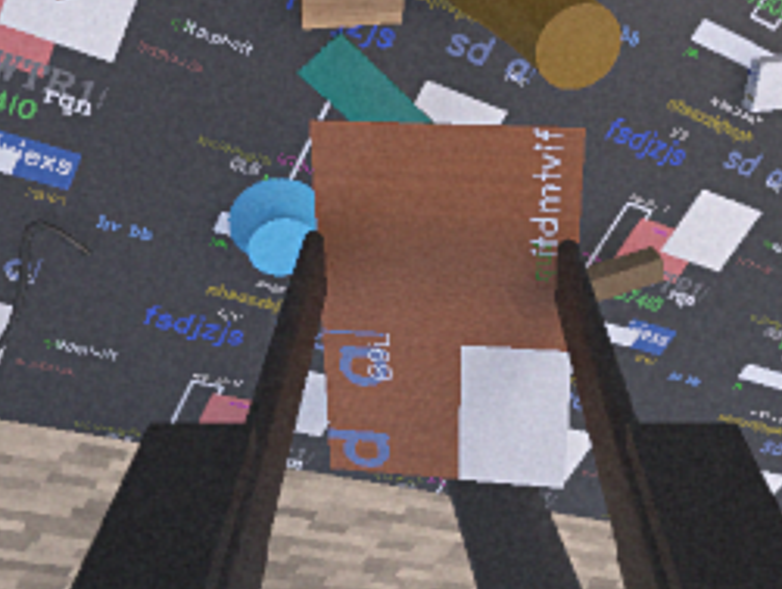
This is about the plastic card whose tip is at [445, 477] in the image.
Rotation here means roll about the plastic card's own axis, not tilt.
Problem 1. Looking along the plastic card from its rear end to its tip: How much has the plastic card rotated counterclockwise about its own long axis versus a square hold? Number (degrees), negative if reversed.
-6
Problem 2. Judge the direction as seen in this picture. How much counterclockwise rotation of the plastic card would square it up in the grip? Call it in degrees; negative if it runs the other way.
6
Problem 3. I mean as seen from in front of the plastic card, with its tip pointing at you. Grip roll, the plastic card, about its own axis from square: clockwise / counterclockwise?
Counterclockwise
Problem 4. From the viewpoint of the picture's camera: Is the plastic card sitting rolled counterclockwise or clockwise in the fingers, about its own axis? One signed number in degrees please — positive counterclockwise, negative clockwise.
-6
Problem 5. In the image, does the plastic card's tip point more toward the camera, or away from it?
Away
